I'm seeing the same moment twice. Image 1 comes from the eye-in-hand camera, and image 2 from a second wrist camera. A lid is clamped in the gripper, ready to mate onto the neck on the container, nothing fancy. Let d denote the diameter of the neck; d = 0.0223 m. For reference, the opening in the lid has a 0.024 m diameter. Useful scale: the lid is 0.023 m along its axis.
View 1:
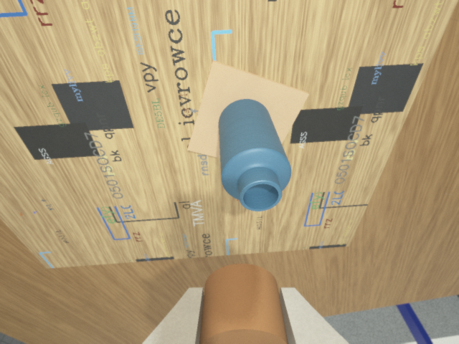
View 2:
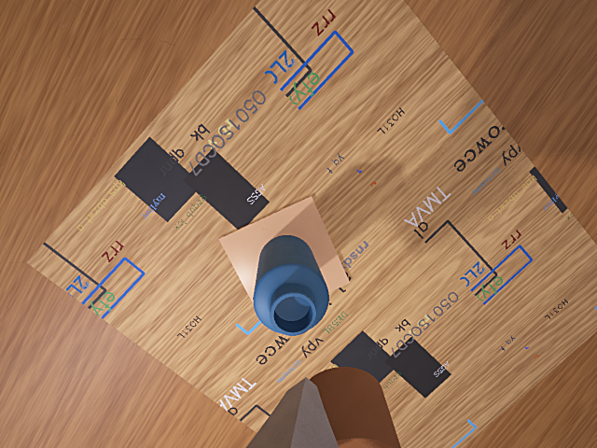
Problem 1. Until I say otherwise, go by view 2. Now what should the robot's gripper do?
Tilt the lid's tail end 5° right and 7° closer to the camera, pivoting on its leading end. Shift the lid 0.0113 m left and 0.0099 m closer to the camera. Then slide it straight on.

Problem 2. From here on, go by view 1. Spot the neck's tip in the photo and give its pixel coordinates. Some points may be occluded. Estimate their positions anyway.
[260, 197]

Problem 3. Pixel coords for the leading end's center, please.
[240, 287]

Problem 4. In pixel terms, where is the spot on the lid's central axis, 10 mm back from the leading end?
[242, 313]

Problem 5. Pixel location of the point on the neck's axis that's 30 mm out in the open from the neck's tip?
[271, 247]

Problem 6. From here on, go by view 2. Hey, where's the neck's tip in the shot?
[293, 314]

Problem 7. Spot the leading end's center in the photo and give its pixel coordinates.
[341, 399]

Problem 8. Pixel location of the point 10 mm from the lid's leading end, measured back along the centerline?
[346, 428]

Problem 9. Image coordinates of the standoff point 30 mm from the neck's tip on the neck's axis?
[298, 354]

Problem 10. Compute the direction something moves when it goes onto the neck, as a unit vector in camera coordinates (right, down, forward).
[-0.08, -0.19, 0.98]

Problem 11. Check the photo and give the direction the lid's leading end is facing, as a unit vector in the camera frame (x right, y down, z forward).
[-0.01, -0.33, 0.94]

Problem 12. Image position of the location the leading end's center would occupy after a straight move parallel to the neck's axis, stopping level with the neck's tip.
[320, 328]

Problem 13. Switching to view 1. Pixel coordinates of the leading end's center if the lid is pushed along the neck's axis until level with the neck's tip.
[232, 204]

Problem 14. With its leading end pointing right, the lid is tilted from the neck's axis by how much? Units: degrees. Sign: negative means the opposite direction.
2
